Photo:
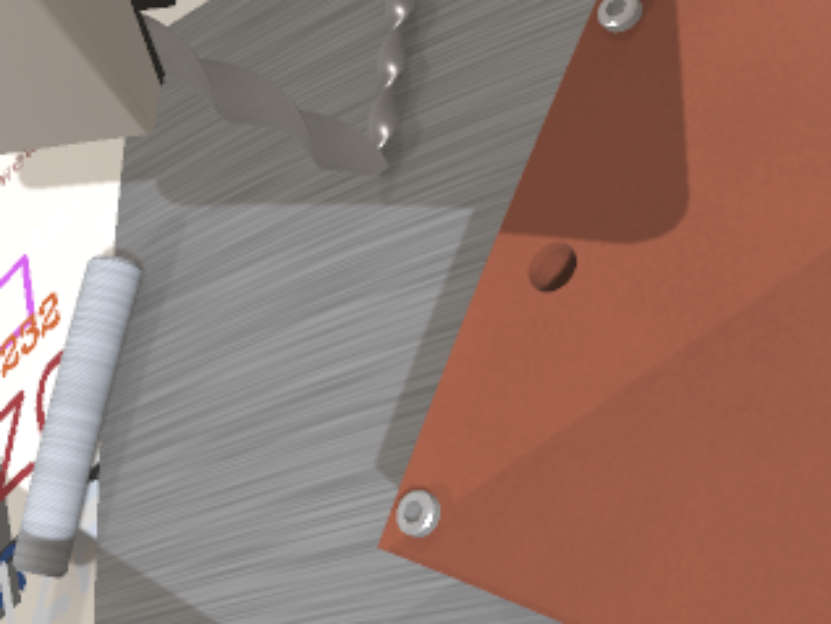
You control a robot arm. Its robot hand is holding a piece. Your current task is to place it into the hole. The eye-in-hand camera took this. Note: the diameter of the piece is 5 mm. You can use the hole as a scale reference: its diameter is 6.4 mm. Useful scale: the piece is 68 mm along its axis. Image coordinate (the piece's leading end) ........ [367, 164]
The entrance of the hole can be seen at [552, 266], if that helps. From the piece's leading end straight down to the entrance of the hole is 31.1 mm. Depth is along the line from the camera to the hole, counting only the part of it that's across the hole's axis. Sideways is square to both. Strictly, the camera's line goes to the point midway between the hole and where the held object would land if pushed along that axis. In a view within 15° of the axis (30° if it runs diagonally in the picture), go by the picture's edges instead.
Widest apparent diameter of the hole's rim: 55 px
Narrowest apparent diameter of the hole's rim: 43 px
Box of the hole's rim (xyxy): [528, 241, 576, 292]
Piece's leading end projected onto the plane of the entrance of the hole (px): [547, 279]
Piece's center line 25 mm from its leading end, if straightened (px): [166, 51]

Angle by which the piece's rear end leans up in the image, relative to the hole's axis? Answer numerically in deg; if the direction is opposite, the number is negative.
-1

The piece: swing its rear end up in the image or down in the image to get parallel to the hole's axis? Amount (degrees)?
Up, 1°

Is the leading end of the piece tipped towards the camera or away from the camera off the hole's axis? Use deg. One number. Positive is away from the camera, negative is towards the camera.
6

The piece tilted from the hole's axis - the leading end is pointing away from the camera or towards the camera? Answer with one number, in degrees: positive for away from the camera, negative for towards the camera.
6

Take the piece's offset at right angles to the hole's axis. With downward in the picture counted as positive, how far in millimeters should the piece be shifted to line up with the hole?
-1 mm

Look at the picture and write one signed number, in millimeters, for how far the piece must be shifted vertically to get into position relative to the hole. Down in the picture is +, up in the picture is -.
-1 mm
